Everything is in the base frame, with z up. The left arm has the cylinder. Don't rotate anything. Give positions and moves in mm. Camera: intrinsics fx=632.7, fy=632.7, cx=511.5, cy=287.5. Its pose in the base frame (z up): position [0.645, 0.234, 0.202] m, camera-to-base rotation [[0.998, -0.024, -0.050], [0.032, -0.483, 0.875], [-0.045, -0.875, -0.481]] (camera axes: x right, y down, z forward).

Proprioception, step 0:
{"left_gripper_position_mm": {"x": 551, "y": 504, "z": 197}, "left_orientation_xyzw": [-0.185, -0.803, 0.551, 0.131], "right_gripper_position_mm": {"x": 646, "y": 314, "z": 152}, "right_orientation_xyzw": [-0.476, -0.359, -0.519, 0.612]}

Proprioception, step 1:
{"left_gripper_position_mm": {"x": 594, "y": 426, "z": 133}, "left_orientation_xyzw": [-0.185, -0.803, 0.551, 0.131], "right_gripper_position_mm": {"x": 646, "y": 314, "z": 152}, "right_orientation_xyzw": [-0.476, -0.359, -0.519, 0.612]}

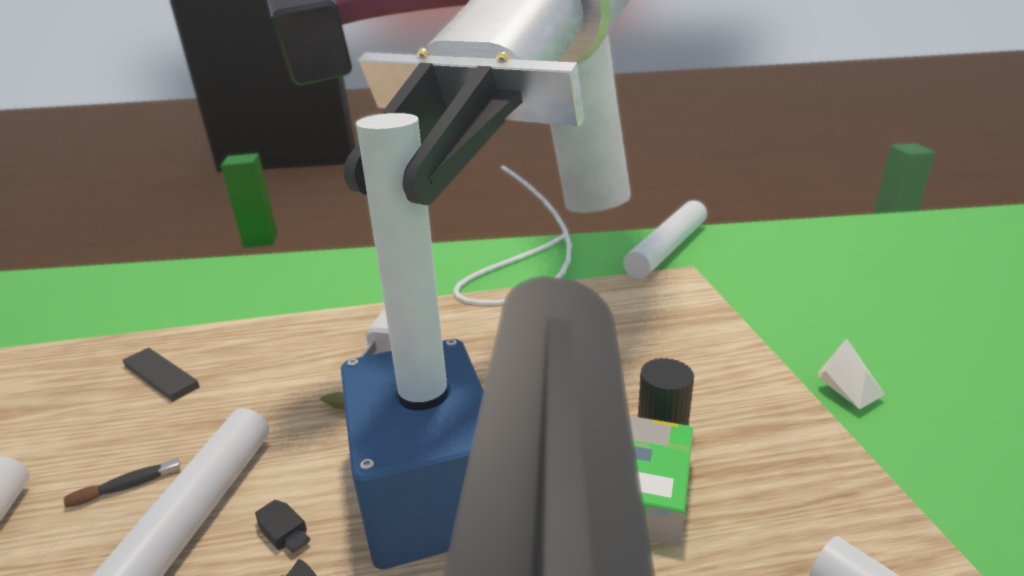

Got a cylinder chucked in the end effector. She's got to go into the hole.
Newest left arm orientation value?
[-0.185, -0.803, 0.551, 0.131]
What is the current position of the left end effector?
{"x": 594, "y": 426, "z": 133}
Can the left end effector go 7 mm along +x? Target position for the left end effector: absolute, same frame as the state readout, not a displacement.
{"x": 601, "y": 426, "z": 133}
